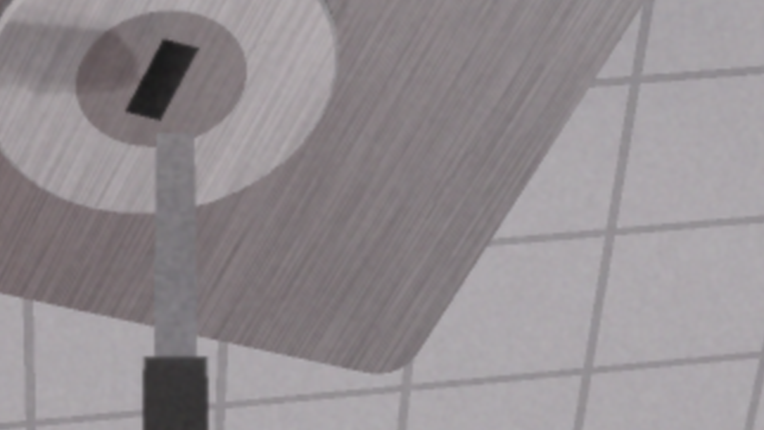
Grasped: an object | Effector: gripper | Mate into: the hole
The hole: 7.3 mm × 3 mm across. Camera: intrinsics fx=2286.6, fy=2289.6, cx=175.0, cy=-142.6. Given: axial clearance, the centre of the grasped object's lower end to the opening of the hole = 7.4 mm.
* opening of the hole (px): x=161, y=79
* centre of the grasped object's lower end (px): x=175, y=143
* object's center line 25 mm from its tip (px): x=175, y=402
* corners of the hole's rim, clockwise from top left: x=162, y=37, x=199, y=47, x=160, y=120, x=124, y=111
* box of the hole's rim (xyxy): [124, 37, 199, 120]
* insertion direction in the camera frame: [-0.14, -0.55, 0.83]
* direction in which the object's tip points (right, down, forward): [0.00, -0.55, 0.83]
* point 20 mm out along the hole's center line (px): x=201, y=264
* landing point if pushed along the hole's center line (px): x=161, y=79
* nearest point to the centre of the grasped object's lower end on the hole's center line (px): x=175, y=143

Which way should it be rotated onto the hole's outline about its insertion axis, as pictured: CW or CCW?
CW

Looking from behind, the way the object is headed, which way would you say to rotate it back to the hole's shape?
Clockwise.

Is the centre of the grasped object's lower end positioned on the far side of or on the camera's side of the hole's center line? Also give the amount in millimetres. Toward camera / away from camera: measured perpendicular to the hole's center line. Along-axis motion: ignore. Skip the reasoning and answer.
0.0 mm

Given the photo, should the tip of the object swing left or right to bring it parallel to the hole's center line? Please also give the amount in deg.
left, 8°
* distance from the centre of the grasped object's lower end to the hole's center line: 0.0 mm
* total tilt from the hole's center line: 8°
